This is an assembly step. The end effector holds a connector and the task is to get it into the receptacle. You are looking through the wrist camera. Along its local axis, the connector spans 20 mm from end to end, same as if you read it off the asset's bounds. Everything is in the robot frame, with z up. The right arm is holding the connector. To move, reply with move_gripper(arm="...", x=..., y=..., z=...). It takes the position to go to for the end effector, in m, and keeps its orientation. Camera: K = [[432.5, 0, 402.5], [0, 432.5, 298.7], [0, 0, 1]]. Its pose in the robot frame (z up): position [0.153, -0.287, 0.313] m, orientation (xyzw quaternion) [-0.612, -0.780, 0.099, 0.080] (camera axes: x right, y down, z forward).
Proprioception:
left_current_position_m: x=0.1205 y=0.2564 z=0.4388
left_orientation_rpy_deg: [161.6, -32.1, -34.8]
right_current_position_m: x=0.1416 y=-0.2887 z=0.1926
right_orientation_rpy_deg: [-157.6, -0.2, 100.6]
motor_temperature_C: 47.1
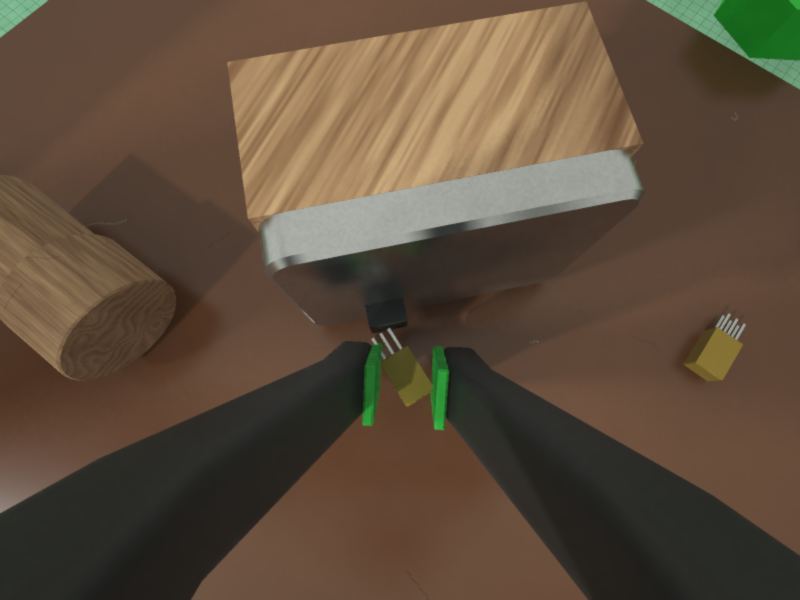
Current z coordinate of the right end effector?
0.1926

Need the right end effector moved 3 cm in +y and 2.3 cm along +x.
move_gripper(arm="right", x=0.1646, y=-0.2587, z=0.1926)
